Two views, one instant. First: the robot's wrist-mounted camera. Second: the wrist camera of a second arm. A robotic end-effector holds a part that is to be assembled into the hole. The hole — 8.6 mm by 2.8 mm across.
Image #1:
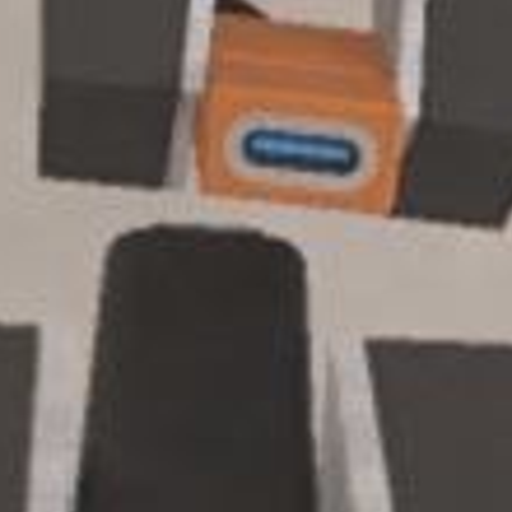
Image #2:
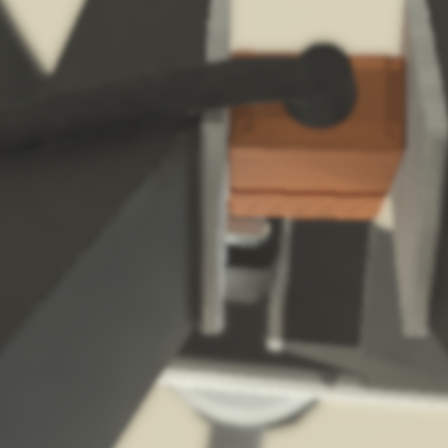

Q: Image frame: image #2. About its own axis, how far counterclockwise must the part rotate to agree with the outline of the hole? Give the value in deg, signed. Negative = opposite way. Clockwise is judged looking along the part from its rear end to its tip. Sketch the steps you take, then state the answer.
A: Across its tip, its midline runs from [191, 219] to [268, 226]
Matched to the hole, that would run from [191, 221] to [269, 224]
So it's rolled about 4° counterclockwise
Answer: -4
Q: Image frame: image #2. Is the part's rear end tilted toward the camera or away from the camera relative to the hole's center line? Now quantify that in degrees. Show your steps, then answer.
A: Tip at [230, 223]
30 mm back along its center line: [227, 256]
If it were straight, that would be at [230, 278]
The difference has a component of 21.3 px away from the camera
At about 7.85 px/mm, that's 21.3 / 7.85 = 2.7 mm
Its rear end leans asin(2.7 / 30) = 5° that way, so its tip points toward the camera
Answer: 5 deg away
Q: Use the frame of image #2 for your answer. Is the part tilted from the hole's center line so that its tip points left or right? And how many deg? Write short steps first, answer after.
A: Tip at [230, 223]
30 mm back along its center line: [227, 256]
If it were straight, that would be at [230, 278]
The difference has a component of 5.0 px left
At about 8.02 px/mm, that's 5.0 / 8.02 = 0.6 mm
Its rear end leans asin(0.6 / 30) = 1° that way, so its tip points right
Answer: 1 deg right
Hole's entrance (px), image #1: [301, 152]
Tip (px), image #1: [205, 241]
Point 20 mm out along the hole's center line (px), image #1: [316, 243]
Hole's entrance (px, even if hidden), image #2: [305, 174]
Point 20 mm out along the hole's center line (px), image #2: [296, 224]
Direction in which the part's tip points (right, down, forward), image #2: [0.03, -0.19, -0.98]
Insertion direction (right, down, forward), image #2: [0.01, -0.28, -0.96]
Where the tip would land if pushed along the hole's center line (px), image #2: [229, 169]
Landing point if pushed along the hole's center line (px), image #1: [202, 144]
